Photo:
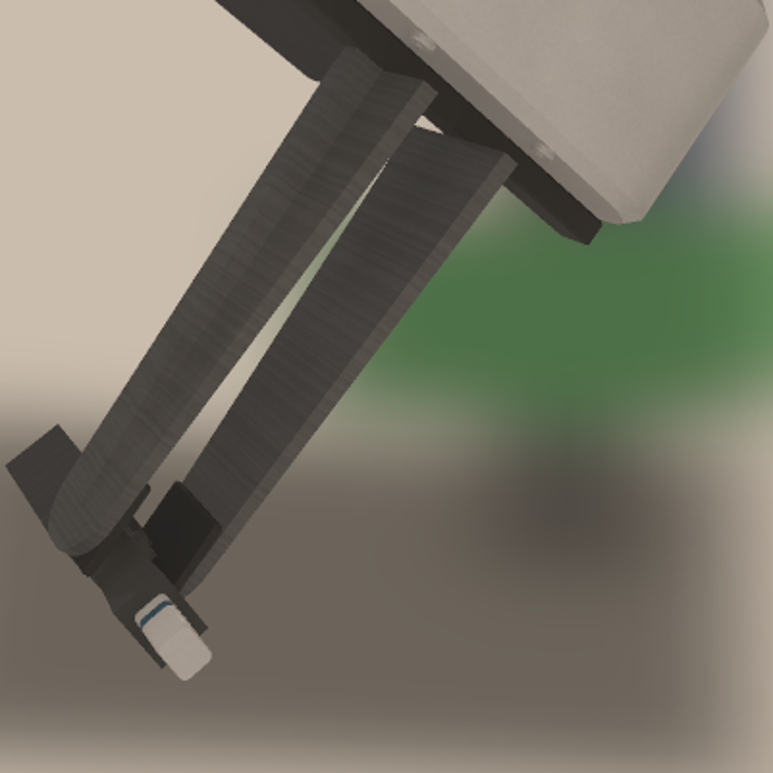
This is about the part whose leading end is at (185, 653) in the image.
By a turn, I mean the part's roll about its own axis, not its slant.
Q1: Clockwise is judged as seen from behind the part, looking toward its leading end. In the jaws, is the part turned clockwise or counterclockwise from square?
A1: Counterclockwise

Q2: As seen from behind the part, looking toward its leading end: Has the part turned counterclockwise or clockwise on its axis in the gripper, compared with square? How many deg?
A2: Counterclockwise, 19 deg
